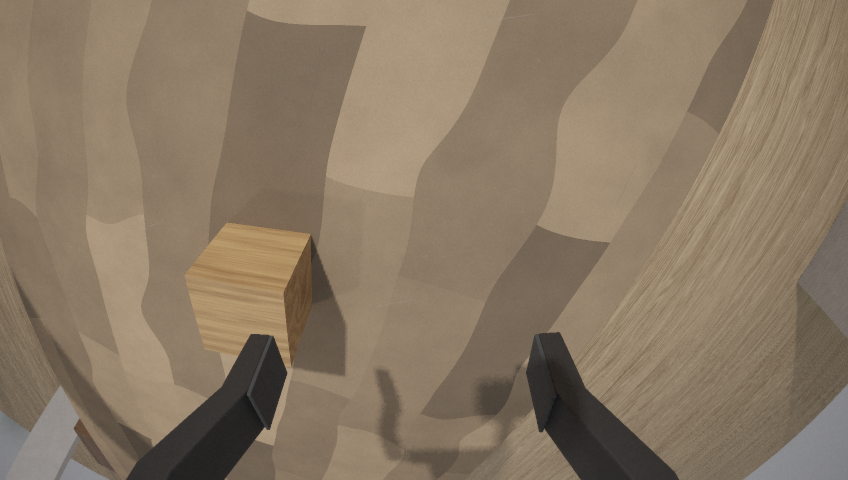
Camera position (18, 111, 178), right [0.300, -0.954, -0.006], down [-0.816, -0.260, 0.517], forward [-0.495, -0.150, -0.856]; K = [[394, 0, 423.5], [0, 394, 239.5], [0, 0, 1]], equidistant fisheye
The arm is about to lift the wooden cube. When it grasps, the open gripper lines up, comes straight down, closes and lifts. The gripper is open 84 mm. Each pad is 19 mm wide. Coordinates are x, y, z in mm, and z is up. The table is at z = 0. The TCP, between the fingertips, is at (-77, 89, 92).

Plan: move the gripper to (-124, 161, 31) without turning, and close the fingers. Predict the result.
It's held firmly, and lifts cleanly.
